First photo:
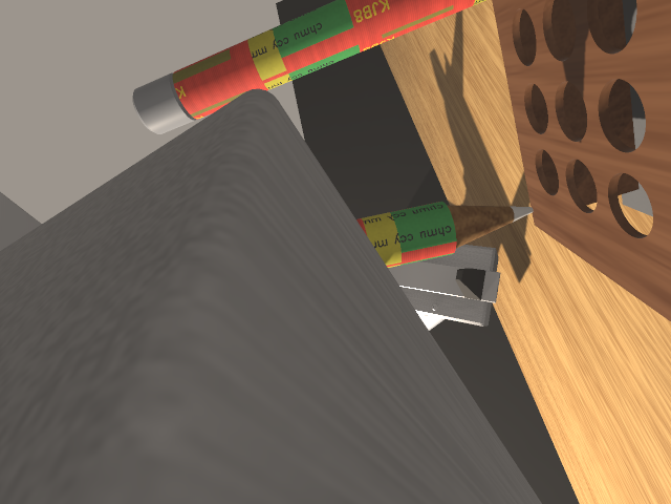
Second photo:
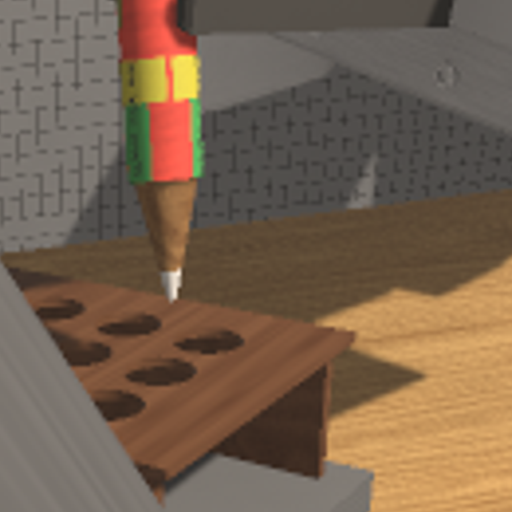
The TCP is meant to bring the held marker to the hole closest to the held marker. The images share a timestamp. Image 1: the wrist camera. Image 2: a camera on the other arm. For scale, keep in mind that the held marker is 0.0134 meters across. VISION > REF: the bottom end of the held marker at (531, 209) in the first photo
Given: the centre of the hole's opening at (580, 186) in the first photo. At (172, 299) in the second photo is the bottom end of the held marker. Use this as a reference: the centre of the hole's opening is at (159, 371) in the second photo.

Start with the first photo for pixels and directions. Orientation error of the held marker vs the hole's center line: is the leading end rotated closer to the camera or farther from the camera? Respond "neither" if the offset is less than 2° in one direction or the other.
Farther
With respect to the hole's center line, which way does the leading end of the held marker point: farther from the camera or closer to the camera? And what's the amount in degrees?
10° farther
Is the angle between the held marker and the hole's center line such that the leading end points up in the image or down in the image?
Down
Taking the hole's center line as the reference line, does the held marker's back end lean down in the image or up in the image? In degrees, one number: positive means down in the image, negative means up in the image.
-6
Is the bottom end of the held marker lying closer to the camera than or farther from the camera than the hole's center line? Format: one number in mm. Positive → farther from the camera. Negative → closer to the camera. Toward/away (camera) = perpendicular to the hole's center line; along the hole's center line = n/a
-2
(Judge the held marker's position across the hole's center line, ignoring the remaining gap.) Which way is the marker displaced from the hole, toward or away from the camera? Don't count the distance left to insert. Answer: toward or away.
toward
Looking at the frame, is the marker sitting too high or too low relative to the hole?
Too low
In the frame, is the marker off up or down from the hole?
down
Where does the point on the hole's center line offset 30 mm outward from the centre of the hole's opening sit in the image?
(459, 224)
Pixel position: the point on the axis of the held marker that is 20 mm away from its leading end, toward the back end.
(452, 226)
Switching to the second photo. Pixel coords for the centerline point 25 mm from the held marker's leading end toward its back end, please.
(164, 157)
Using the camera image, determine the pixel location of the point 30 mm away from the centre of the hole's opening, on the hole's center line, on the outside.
(161, 211)
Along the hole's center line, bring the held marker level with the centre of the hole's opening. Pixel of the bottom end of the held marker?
(170, 367)
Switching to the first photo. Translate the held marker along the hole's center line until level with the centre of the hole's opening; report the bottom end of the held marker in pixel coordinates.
(587, 192)
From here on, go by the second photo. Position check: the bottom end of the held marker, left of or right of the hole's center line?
Right
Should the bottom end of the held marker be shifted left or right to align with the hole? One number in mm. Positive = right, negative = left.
-2
